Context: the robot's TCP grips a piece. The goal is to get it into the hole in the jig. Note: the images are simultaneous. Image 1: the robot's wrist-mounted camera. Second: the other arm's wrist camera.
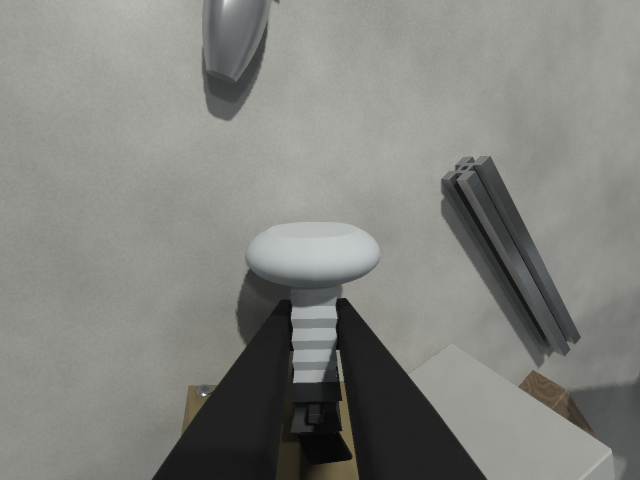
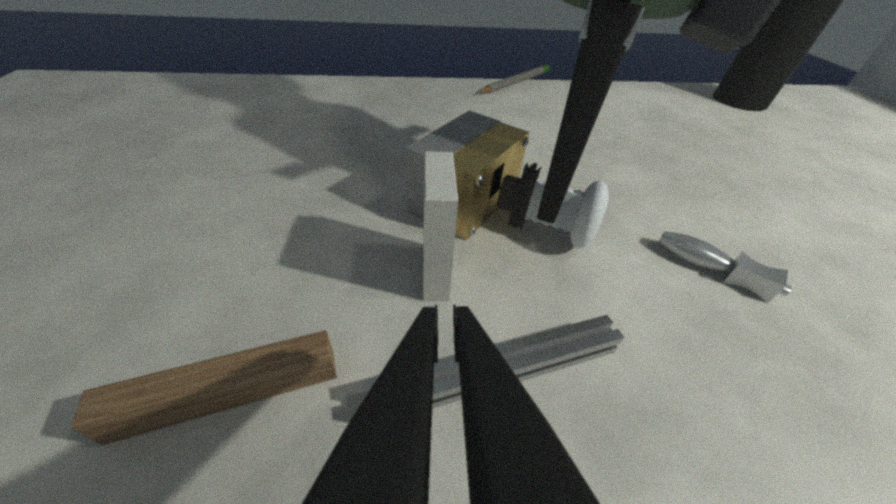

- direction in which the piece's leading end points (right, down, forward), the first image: [0.02, 0.97, 0.22]
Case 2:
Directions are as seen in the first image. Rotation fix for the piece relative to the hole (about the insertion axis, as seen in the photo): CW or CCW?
CCW
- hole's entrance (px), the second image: (496, 180)
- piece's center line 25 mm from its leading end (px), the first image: (314, 350)
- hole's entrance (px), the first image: (319, 435)
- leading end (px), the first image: (315, 412)
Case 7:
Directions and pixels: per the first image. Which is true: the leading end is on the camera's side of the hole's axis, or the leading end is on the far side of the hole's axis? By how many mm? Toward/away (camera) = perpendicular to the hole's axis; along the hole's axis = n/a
5.2 mm to the far side
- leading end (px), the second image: (501, 190)
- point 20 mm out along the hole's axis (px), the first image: (331, 384)
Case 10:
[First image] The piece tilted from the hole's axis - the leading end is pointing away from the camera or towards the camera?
away
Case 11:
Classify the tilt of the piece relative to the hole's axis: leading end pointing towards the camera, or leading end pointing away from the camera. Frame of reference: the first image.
away
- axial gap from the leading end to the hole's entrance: 4.5 mm
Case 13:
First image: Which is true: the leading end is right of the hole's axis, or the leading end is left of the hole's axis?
left
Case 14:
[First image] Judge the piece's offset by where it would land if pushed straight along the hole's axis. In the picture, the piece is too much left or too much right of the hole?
Too much left
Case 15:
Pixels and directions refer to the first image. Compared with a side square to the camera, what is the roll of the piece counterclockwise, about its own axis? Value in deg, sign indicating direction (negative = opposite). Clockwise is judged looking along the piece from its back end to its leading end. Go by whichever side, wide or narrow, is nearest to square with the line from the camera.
0
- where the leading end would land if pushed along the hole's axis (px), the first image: (313, 423)
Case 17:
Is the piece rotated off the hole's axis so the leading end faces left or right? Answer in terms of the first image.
right
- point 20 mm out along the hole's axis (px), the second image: (522, 191)
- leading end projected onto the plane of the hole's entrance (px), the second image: (495, 188)
